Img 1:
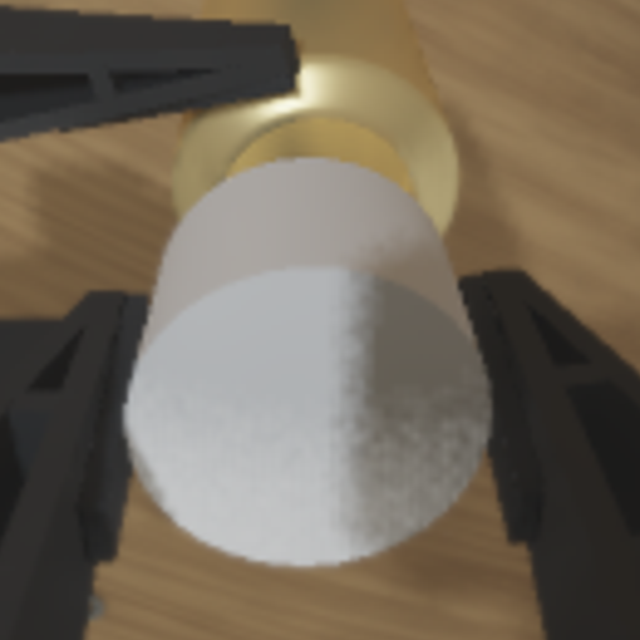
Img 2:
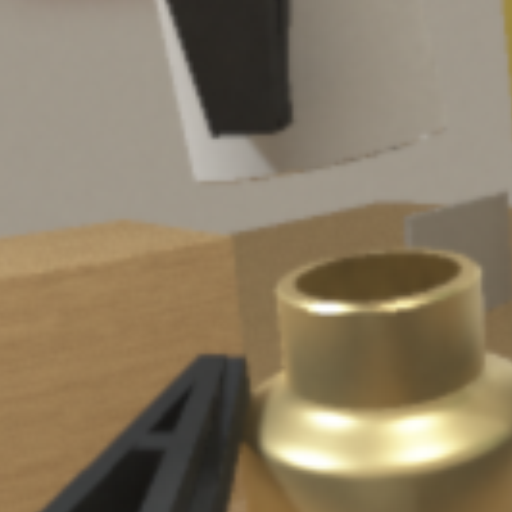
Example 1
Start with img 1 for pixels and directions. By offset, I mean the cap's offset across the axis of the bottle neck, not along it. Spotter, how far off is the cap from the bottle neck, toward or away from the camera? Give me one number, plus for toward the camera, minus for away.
+4 mm
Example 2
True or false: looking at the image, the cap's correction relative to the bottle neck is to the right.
True
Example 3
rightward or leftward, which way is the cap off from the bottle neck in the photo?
leftward
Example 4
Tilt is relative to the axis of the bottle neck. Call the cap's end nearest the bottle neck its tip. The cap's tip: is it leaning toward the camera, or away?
away
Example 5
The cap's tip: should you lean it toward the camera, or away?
toward
